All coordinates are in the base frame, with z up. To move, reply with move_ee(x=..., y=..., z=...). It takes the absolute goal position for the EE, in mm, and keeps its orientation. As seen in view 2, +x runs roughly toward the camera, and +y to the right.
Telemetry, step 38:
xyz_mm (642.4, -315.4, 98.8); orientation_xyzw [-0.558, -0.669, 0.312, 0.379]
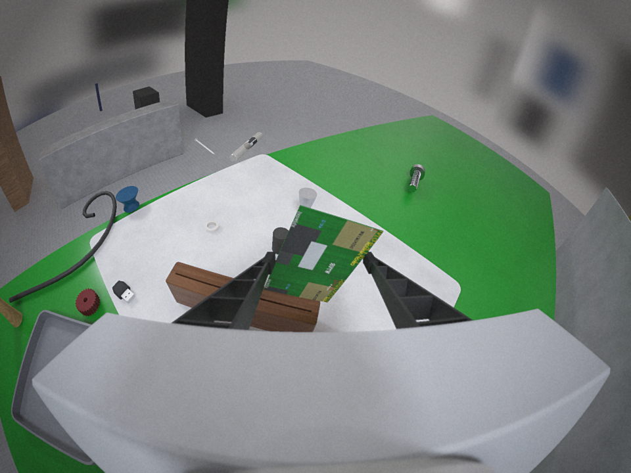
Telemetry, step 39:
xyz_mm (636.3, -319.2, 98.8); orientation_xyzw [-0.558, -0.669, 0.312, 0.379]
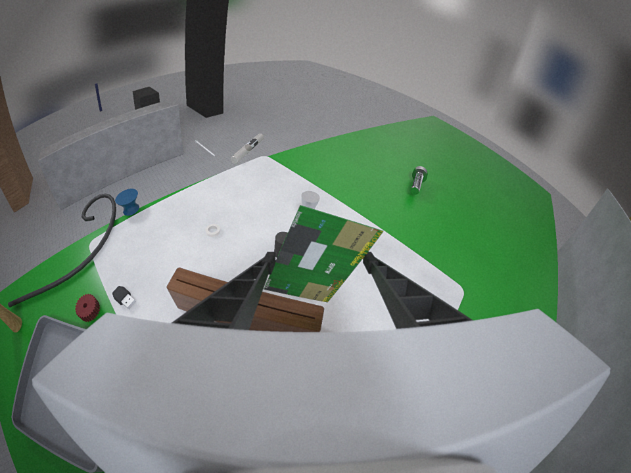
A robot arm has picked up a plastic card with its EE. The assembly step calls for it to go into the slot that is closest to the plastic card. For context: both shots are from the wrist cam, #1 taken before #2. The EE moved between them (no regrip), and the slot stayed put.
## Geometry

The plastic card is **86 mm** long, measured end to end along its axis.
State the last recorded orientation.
[-0.558, -0.669, 0.312, 0.379]

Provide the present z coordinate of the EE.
98.8
